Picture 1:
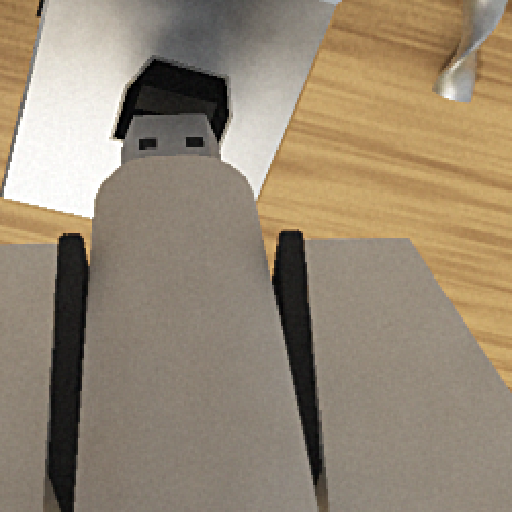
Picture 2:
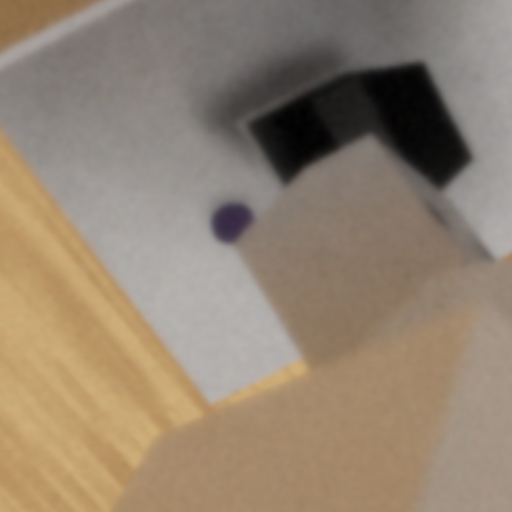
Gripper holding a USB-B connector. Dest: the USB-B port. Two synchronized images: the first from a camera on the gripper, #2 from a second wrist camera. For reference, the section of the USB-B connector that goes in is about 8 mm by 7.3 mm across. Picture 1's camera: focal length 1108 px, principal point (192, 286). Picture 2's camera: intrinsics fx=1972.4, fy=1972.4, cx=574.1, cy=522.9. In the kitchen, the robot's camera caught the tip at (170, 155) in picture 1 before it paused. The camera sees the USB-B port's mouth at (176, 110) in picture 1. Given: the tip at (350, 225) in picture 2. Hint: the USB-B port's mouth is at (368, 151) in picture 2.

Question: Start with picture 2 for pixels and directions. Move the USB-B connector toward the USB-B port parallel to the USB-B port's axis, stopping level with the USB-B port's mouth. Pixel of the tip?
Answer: (329, 173)
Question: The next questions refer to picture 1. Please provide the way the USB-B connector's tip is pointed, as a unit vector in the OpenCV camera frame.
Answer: [-0.05, -0.53, 0.85]
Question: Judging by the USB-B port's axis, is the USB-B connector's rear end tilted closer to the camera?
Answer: yes
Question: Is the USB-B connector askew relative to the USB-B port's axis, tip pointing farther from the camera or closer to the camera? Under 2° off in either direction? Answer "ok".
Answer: farther
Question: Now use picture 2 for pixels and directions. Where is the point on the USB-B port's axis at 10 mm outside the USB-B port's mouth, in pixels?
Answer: (429, 294)
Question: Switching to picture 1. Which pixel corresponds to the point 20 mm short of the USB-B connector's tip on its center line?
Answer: (178, 284)
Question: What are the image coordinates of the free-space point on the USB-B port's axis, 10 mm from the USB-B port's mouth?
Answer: (174, 178)
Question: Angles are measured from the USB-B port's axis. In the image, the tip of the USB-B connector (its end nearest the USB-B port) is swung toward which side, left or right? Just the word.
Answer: left
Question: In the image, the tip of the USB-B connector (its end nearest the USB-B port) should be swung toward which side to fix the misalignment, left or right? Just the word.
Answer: right
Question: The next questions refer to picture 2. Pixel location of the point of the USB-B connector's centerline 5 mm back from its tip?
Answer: (395, 289)
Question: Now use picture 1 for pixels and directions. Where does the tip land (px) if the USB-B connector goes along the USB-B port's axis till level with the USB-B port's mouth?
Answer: (170, 130)
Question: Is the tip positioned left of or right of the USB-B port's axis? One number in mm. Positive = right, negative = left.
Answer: -0.4
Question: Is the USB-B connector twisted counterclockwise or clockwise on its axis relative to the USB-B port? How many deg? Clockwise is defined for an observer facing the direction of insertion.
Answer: 17° counterclockwise
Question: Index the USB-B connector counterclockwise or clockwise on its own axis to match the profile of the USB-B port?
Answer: clockwise
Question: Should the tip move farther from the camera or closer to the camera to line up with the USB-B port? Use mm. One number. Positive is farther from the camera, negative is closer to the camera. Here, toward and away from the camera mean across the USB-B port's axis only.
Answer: -1.9
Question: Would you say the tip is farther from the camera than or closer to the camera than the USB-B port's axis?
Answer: farther
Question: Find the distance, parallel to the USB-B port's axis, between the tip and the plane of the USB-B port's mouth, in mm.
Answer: 3.7 mm
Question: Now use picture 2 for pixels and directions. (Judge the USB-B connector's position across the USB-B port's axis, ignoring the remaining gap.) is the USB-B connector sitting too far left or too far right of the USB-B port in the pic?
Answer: too far left
